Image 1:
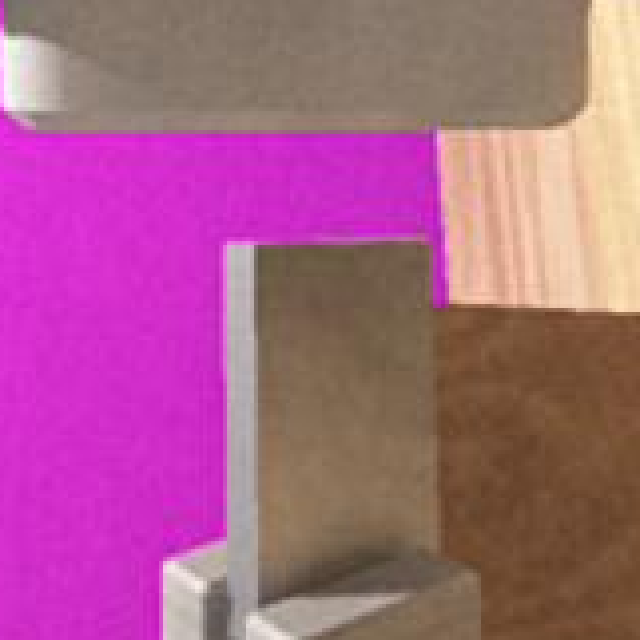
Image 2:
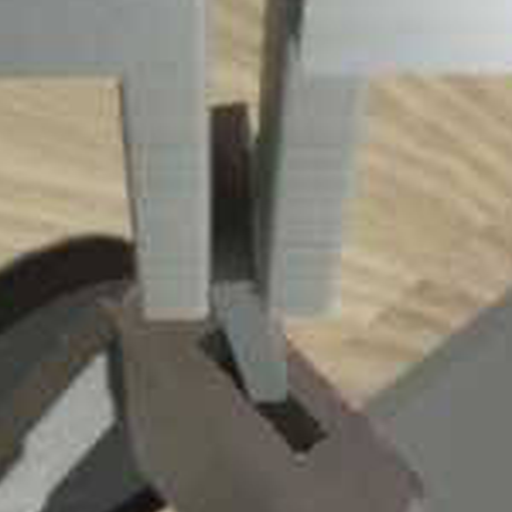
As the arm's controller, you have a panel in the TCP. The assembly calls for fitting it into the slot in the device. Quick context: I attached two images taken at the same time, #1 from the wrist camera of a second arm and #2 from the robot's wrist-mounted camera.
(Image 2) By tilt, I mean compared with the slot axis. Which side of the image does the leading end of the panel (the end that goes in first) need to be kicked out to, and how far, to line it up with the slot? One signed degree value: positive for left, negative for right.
9°
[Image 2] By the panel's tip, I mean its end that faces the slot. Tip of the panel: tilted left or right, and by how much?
Right by 9°
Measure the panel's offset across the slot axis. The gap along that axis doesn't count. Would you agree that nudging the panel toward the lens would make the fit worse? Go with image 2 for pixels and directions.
No
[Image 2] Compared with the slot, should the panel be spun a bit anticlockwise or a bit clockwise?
anticlockwise
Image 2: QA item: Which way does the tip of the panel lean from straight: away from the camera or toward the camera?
The tip leans 7° away from the camera.
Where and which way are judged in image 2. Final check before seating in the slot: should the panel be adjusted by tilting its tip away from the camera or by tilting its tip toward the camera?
It should be adjusted by tilting its tip 7° toward the camera.
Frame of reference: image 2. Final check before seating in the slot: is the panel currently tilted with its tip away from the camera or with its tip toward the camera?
It is tilted with its tip 7° away from the camera.
